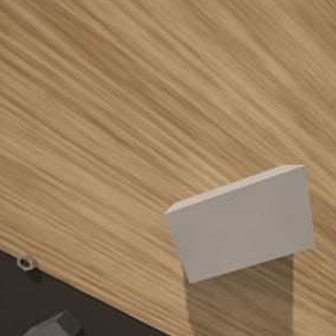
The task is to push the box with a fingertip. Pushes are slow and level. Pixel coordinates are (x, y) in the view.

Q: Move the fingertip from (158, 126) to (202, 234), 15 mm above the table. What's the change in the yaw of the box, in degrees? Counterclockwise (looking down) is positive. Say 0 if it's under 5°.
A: 26
